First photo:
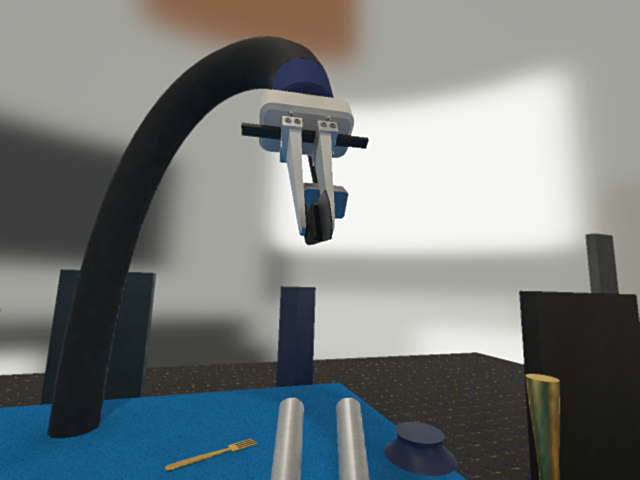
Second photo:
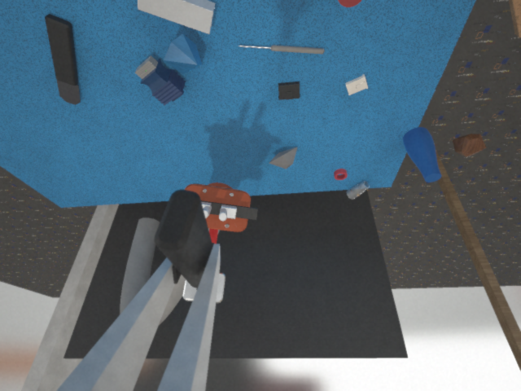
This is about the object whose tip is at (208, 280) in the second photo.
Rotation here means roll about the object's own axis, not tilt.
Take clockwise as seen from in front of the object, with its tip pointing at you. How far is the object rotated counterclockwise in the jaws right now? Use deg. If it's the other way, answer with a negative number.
+10
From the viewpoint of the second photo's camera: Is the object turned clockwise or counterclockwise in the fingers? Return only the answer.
clockwise
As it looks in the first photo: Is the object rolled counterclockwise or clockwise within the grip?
counterclockwise
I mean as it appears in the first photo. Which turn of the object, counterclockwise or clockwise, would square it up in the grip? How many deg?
clockwise, 10 degrees
